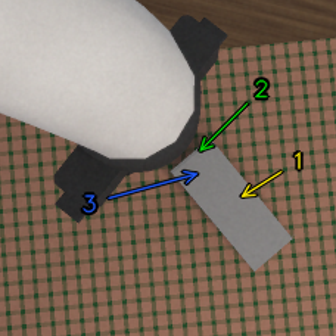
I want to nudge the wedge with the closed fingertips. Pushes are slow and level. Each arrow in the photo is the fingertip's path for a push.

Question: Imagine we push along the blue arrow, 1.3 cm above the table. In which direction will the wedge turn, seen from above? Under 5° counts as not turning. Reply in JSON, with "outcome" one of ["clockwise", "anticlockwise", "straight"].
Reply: {"outcome": "clockwise"}
